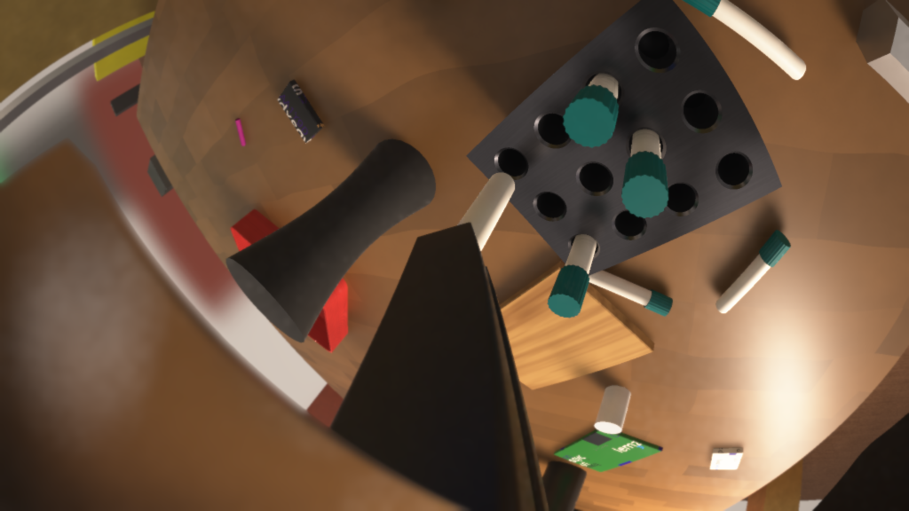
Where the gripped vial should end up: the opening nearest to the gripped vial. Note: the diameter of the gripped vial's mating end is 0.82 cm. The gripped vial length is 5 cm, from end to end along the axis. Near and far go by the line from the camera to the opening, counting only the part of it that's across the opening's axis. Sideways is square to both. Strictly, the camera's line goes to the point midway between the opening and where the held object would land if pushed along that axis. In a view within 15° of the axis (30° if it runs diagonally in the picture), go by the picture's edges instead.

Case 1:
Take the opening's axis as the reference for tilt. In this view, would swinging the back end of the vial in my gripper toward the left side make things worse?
No
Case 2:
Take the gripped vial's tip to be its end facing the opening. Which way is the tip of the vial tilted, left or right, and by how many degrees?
Left, 3.3 degrees
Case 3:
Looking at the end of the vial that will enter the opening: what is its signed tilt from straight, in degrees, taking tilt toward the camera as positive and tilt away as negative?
-3.8°
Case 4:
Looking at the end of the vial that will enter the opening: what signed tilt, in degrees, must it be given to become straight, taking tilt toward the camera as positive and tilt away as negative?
3.8°
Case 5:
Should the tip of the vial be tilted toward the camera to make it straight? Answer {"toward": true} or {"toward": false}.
{"toward": true}
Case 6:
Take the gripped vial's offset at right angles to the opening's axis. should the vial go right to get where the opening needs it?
no
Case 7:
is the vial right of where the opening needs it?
yes
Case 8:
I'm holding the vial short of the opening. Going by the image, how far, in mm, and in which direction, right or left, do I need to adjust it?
1.7 mm, left
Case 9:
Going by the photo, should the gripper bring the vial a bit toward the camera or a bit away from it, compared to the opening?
A bit toward the camera, 1.8 mm.
